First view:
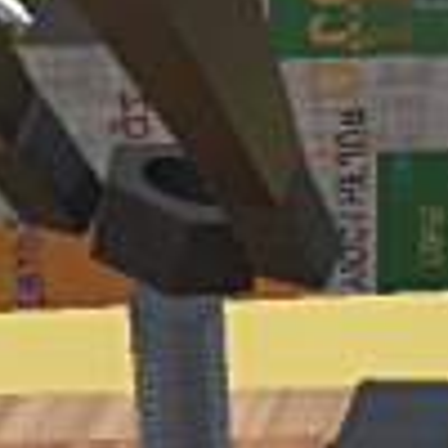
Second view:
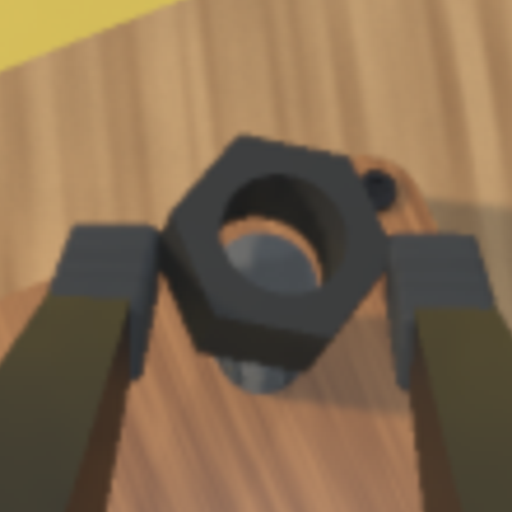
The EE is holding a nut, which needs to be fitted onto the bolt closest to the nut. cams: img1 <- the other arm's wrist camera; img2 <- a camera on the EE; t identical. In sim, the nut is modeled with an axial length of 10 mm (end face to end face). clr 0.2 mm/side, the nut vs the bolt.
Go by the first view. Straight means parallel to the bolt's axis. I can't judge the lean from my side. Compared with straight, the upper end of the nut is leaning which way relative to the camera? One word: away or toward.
away
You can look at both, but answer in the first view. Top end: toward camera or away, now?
away
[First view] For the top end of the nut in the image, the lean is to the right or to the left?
right
